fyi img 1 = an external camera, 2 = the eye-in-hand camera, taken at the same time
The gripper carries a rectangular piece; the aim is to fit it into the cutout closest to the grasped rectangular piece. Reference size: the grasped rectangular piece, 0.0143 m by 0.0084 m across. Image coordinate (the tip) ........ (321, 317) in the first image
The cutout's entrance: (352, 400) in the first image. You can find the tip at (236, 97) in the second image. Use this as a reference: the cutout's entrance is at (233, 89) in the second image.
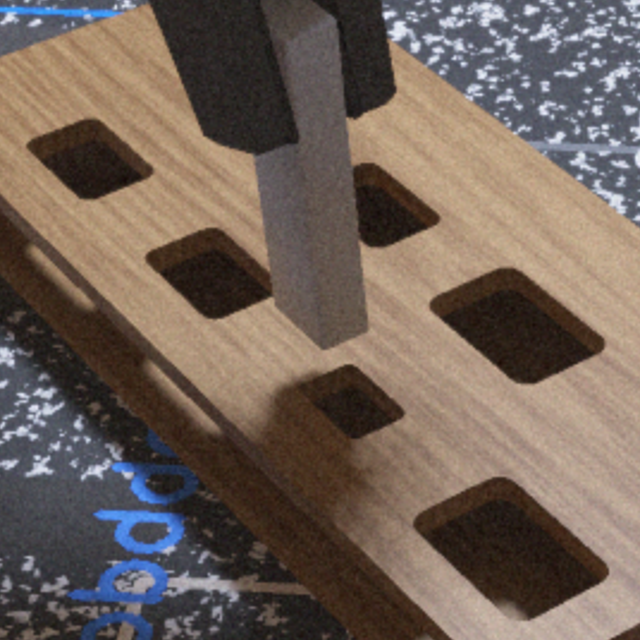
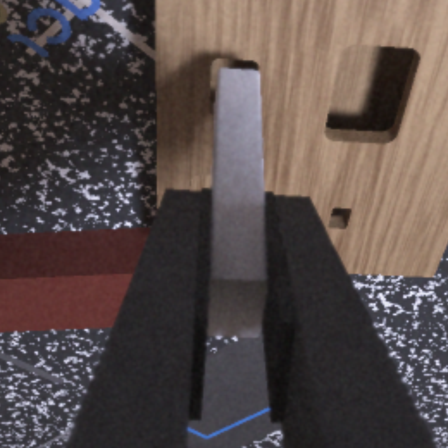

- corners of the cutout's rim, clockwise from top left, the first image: (294, 387), (351, 361), (410, 414), (353, 442)
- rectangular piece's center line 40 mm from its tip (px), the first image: (291, 73)
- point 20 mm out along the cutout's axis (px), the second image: (232, 150)
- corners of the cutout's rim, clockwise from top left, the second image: (211, 58), (259, 60), (253, 118), (208, 116)
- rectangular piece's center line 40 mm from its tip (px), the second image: (235, 257)
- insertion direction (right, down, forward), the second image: [-0.01, -0.63, 0.78]
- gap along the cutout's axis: 11 mm
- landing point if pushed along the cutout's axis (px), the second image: (236, 64)
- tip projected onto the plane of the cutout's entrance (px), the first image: (329, 378)
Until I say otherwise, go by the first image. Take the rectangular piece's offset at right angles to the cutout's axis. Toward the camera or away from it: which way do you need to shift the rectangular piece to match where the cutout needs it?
Toward
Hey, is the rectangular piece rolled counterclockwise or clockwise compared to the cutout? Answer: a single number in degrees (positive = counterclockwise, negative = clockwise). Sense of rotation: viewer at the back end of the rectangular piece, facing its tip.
0
